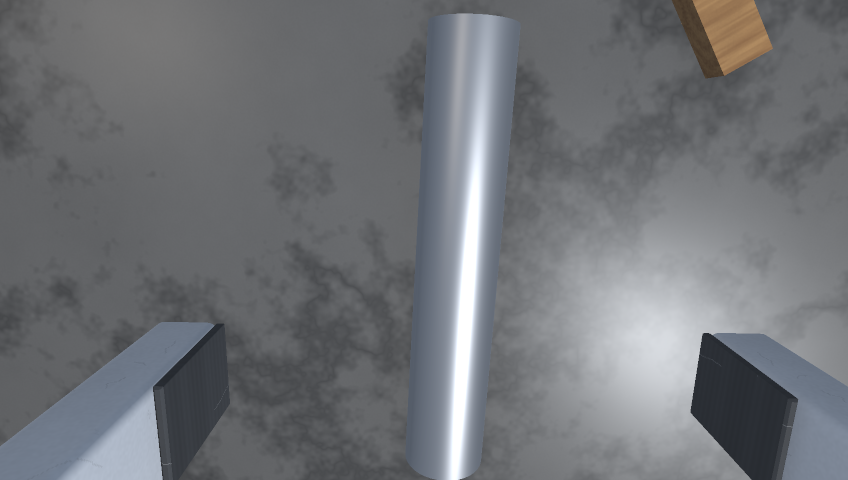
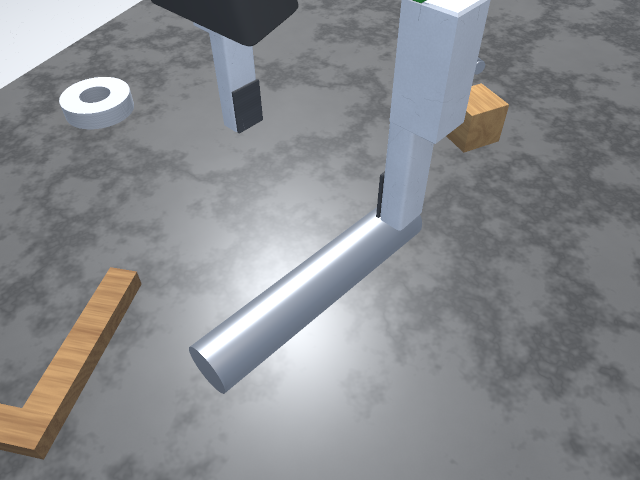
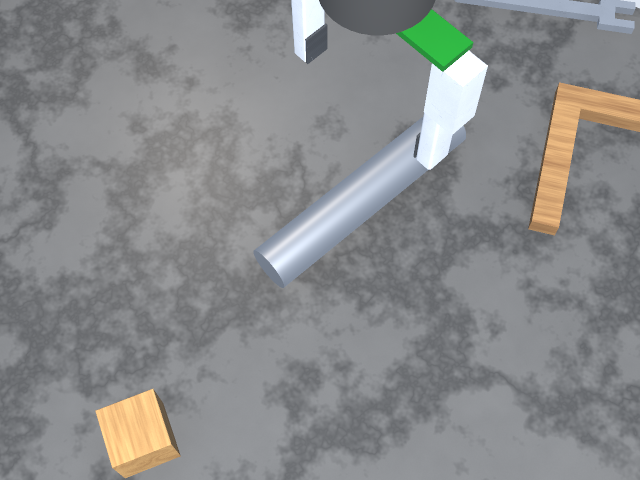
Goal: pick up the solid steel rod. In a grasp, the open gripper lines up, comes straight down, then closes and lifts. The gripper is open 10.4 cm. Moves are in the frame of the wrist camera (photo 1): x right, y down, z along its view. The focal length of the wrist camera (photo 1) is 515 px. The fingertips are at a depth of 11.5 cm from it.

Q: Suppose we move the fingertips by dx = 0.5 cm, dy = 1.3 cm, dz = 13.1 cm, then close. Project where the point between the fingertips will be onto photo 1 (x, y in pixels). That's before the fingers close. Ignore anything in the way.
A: [452, 327]

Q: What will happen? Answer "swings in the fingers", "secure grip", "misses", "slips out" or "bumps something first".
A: swings in the fingers
